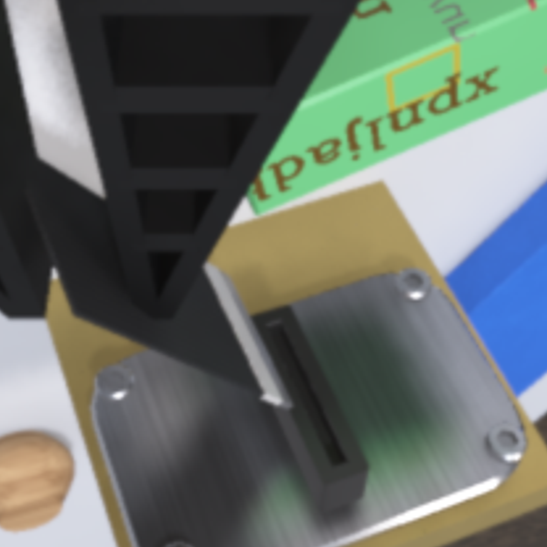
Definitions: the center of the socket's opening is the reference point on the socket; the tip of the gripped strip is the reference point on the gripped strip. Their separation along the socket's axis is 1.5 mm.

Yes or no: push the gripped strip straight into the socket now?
No. Swing the gripped strip's back end 24.3° right and 18.5° farther from the camera, pivoting on its tip. Shift the gripped strip 7.8 mm right and 7.9 mm closer to the camera. Then push it straight in.
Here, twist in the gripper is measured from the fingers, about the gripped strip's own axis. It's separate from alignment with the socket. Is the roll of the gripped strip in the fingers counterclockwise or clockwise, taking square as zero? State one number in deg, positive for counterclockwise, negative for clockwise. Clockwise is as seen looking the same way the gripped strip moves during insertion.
26.5
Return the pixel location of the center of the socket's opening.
(305, 389)
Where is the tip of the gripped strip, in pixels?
(257, 340)
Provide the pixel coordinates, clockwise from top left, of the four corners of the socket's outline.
(267, 325), (280, 321), (347, 459), (333, 464)
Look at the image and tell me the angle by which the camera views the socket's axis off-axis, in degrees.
29.5°
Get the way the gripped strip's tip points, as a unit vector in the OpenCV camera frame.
[0.42, 0.29, 0.86]
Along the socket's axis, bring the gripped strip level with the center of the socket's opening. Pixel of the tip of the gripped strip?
(257, 345)
